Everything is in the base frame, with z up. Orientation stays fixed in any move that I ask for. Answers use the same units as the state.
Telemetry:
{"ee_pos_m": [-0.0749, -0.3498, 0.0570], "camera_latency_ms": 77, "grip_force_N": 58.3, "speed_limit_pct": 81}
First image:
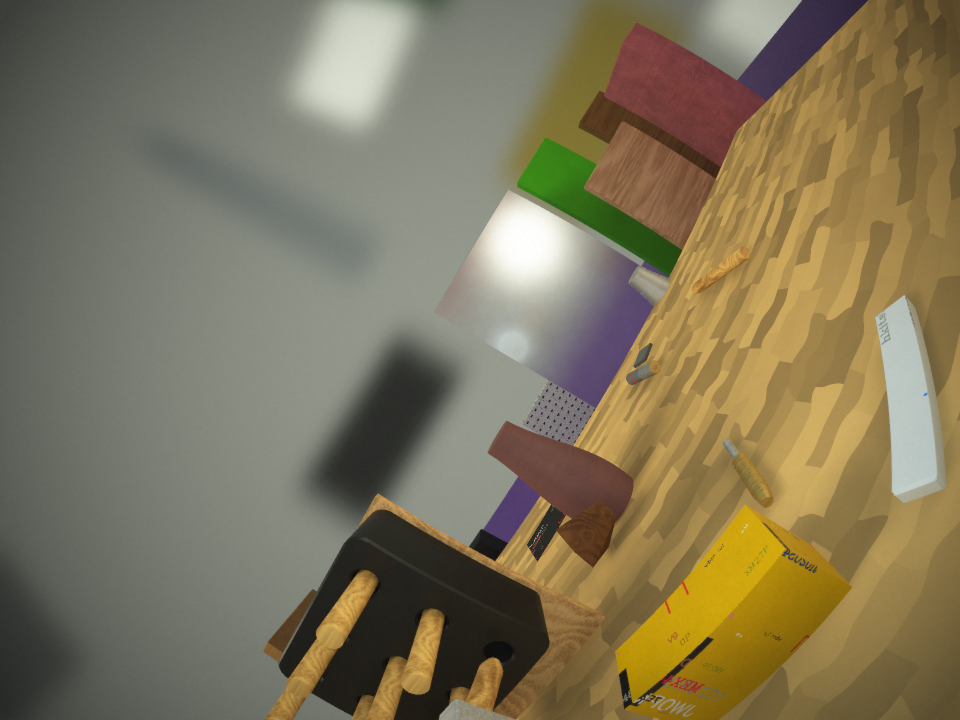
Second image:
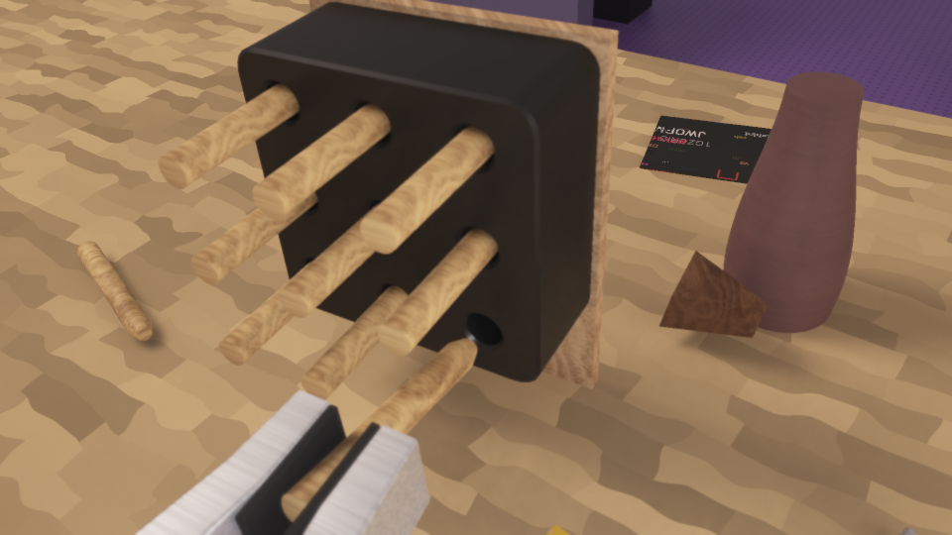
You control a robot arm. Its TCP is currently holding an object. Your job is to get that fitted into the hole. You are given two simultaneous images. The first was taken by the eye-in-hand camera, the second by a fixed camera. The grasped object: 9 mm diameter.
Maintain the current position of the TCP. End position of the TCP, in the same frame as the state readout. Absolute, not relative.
[-0.0749, -0.3498, 0.0570]
